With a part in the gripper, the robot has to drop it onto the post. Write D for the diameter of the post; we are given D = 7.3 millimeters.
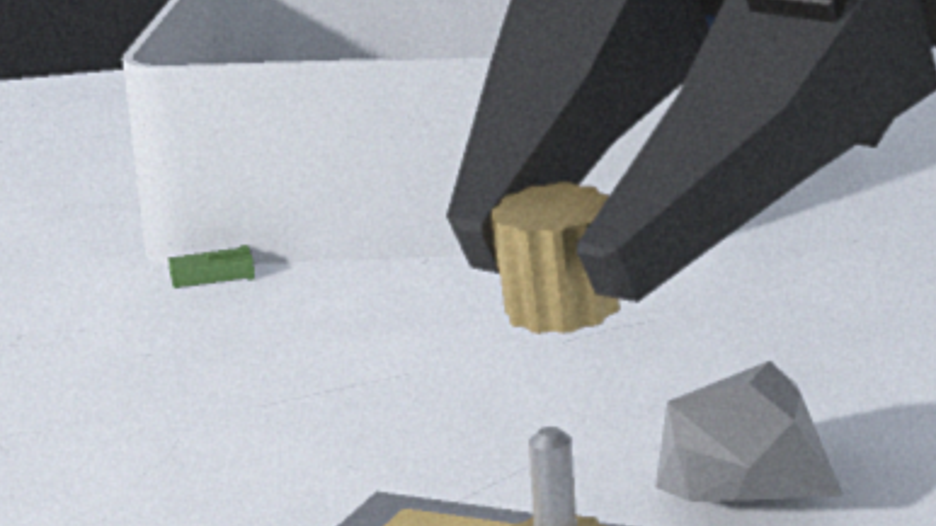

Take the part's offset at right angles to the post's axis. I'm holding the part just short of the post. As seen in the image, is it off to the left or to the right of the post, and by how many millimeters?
To the right, 3.5 mm
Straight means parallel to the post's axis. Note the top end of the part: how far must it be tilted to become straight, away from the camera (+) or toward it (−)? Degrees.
4°
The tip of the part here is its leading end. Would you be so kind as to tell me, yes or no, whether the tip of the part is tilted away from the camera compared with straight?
Yes
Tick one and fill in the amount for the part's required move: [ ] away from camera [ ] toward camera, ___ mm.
Away from camera, 7.9 mm
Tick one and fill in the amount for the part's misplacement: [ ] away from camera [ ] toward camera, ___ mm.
Toward camera, 7.9 mm
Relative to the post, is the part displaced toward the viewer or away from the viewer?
Toward the viewer
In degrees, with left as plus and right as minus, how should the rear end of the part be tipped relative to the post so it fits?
-3°
